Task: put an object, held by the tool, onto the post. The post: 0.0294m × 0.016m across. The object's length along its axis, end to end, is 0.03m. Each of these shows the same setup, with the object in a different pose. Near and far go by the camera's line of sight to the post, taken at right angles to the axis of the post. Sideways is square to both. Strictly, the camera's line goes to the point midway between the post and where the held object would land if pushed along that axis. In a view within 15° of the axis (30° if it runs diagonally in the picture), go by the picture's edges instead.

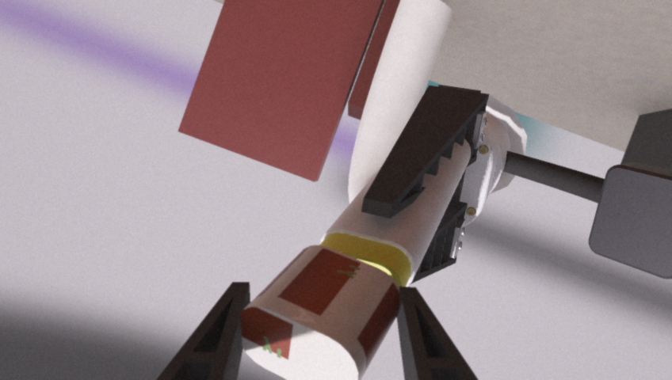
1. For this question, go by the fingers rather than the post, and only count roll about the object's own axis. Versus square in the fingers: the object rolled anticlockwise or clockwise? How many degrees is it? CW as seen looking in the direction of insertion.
Clockwise, 6.5°
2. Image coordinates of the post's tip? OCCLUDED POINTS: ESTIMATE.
(353, 278)
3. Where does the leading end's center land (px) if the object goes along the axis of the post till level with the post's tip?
(354, 272)

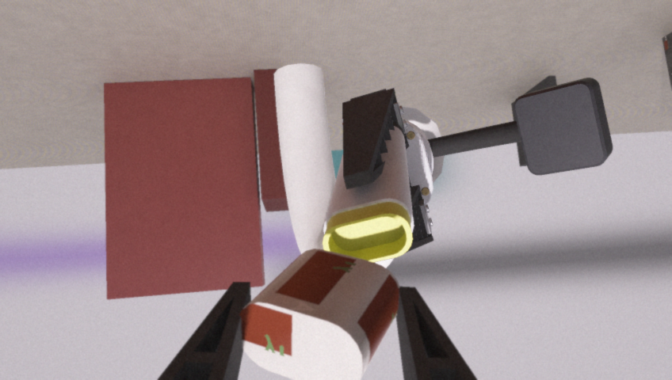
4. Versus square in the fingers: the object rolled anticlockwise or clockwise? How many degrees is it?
Clockwise, 0.3°
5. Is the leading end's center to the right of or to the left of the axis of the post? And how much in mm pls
Left, 5 mm
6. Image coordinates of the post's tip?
(367, 241)
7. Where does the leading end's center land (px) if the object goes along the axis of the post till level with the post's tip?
(351, 244)
